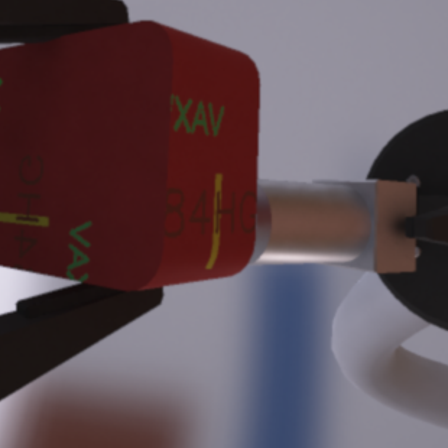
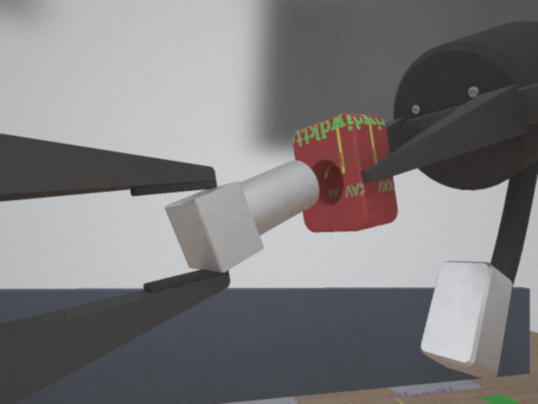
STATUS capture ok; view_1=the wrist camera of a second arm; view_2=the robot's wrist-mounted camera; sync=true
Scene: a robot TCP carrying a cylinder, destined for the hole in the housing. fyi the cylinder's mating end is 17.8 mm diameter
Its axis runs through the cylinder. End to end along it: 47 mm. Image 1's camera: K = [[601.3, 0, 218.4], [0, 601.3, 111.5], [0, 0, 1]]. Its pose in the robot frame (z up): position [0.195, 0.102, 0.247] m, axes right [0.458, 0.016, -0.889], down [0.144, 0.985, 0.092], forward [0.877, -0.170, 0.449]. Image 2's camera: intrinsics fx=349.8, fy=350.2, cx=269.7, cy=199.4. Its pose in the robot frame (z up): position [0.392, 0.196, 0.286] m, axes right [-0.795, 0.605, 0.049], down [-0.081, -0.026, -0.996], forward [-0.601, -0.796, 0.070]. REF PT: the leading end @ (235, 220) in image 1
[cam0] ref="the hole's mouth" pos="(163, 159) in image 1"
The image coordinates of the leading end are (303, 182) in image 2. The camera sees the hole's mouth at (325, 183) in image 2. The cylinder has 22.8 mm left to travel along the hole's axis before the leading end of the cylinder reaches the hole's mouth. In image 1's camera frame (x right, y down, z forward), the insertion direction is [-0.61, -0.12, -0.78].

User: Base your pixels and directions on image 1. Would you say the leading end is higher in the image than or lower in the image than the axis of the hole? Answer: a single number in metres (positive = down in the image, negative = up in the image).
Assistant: 0.0111

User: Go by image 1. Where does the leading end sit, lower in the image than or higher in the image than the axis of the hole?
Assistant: Lower

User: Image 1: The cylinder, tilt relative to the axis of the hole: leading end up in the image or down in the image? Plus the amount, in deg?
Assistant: 1° up

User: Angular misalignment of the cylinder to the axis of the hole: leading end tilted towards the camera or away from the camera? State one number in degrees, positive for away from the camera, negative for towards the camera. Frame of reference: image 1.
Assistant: 15
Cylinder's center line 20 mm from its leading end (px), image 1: (304, 222)
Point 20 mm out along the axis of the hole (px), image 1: (230, 165)
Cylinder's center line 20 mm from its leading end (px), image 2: (262, 202)
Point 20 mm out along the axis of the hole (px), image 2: (289, 187)
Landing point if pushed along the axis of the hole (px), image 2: (345, 178)
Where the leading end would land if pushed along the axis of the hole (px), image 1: (158, 222)

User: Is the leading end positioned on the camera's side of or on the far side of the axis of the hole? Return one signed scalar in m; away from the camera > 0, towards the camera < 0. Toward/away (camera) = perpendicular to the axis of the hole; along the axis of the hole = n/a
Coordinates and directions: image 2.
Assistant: -0.0111
